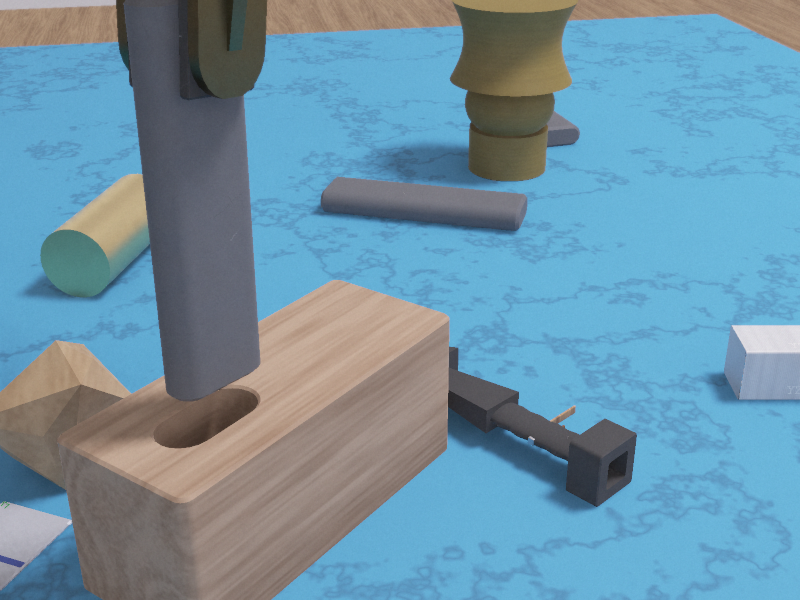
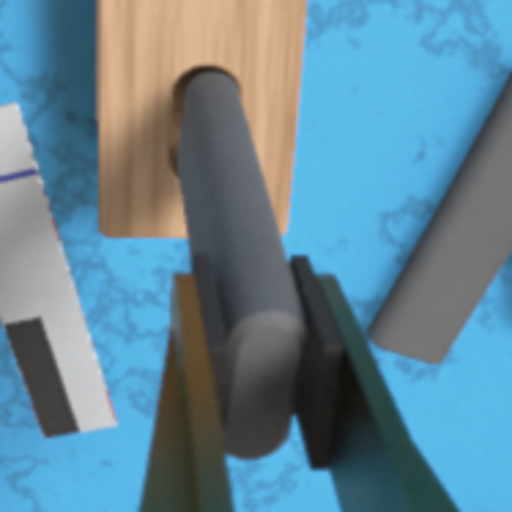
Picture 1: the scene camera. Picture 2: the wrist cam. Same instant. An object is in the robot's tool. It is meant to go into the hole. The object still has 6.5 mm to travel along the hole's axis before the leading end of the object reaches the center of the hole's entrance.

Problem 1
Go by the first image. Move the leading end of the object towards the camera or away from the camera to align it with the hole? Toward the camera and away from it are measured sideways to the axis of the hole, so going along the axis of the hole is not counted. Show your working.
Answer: The first image: leading end at [214, 380], hole at [206, 415]
The second image: leading end at [207, 127], hole at [204, 129]
Let g be the gap along the axis, d the offset away from the first image's camera, and s the offset to the right in the first image
s ≈ 2.3 mm
In the first image it looks 6.7 mm out along the axis: 0.84 g + 0.54 d = 6.7
In the second image it looks -0.2 mm out along the axis: 0.42 g - 0.74 d - 0.52 s = -0.2
Solving: g = 6.5 mm, d = 2.3 mm
So: Towards
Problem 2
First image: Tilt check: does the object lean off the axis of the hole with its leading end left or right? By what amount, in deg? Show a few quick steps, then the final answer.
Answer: Leading end at [214, 380]
50 mm back along its center line: [194, 139]
If it were straight, that would be at [191, 141]
The difference has a component of 3.2 px right
At about 5.66 px/mm, that's 3.2 / 5.66 = 0.6 mm
Its rear end leans asin(0.6 / 50) = 1° that way, so its leading end points left
So: 1° left
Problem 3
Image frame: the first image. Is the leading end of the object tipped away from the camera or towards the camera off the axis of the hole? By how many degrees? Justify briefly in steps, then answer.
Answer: If it were straight, the object would be seen about 59° from end-on
It's seen about 60° from end-on
Its rear end leans 60 - 59 = 1° away from the camera, so its leading end points towards the camera
So: 1° towards
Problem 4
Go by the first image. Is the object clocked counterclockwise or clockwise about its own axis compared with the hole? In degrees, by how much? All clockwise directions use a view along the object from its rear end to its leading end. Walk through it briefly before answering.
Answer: Across its leading end, its midline runs from [177, 399] to [249, 362]
Matched to the hole, that would run from [179, 400] to [247, 361]
So it's rolled about 4° clockwise
So: 4° clockwise
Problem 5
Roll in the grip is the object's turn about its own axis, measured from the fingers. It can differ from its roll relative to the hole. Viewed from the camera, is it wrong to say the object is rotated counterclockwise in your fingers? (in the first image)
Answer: Yes
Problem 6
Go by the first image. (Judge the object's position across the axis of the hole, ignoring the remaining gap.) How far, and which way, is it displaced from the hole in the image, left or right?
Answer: 2.3 mm right
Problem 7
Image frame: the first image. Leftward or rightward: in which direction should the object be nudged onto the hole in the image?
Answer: Leftward
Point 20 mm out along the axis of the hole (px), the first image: [197, 327]
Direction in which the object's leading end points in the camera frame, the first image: [0.00, 0.89, 0.45]
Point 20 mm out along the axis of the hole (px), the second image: [214, 180]
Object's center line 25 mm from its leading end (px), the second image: [220, 192]
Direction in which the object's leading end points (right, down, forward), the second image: [0.01, -0.54, 0.84]
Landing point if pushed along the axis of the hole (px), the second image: [204, 112]
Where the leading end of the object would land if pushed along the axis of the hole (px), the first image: [217, 407]
